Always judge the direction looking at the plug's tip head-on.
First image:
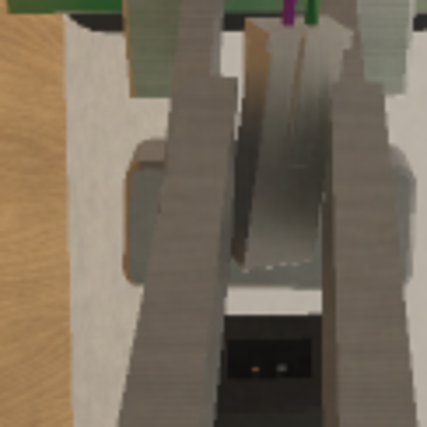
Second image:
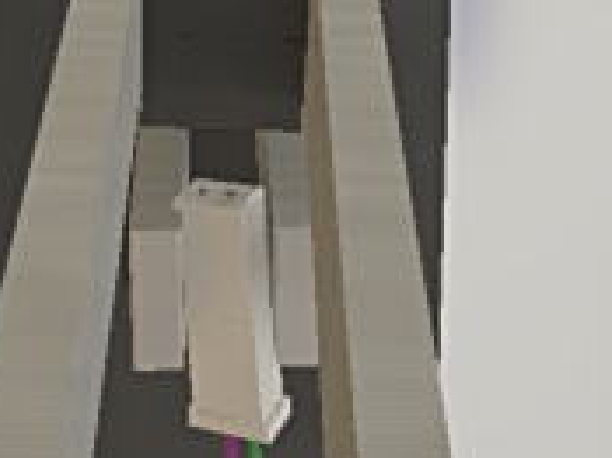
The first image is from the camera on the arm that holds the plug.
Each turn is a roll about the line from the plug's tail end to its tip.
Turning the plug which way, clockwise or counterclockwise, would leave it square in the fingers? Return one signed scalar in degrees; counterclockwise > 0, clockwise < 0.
28
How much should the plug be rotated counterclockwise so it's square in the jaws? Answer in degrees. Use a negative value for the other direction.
28
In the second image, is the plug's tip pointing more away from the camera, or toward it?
toward
